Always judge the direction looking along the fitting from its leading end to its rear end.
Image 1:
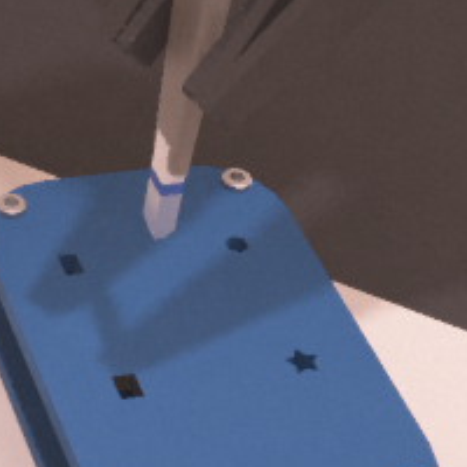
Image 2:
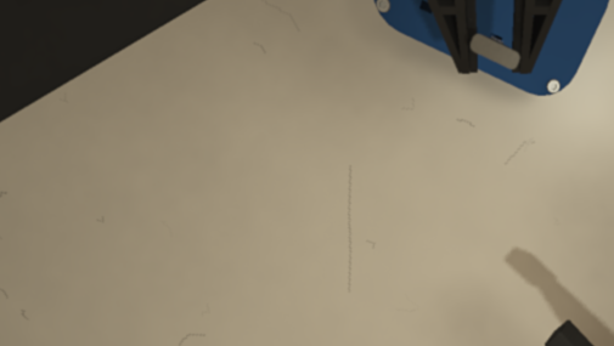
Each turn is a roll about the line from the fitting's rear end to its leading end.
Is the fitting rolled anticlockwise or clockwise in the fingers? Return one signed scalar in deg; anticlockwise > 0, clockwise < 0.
23
